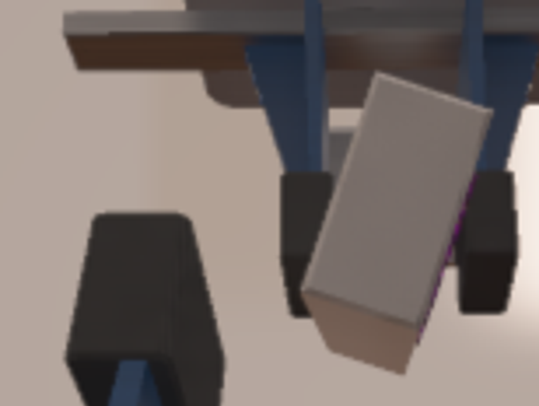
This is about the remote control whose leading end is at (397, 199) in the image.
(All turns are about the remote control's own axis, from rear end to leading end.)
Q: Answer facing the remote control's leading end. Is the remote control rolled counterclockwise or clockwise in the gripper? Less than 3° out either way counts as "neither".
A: Clockwise
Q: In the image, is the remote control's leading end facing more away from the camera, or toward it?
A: Toward
